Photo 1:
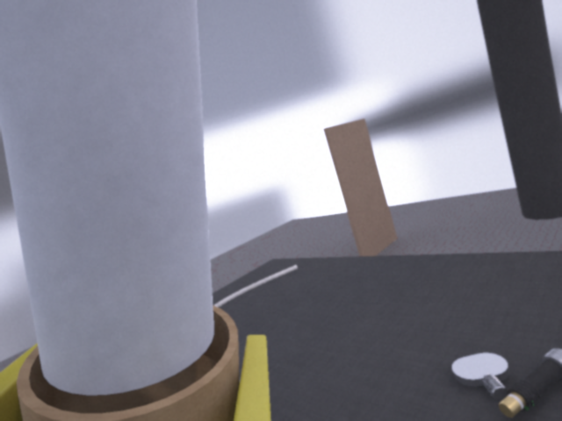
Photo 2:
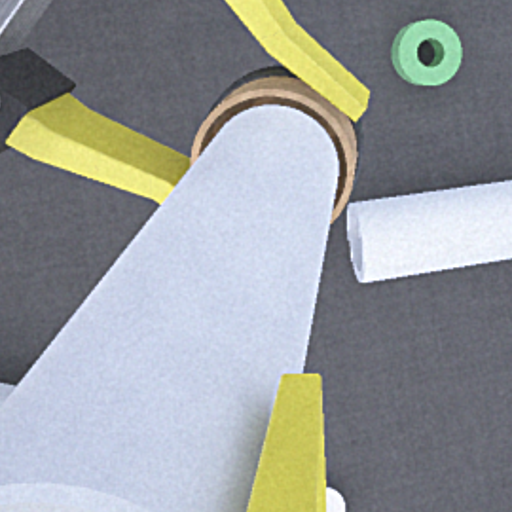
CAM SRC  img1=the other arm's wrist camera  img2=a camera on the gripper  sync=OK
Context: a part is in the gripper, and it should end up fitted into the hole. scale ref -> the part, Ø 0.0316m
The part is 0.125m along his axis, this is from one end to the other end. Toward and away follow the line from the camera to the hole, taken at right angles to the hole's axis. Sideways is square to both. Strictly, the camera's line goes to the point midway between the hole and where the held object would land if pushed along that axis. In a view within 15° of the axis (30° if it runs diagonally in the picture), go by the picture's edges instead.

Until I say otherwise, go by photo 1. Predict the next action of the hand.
It's lined up and straight, so slide it straight in.
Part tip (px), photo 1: [135, 338]
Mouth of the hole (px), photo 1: [138, 343]
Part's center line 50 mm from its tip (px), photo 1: [107, 79]
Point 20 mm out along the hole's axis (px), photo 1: [129, 249]
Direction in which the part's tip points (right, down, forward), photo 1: [0.01, 0.98, 0.21]
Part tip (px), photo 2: [273, 168]
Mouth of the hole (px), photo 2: [272, 169]
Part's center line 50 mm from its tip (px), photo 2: [233, 256]
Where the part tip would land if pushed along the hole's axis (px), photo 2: [274, 167]
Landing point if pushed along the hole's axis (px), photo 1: [135, 342]
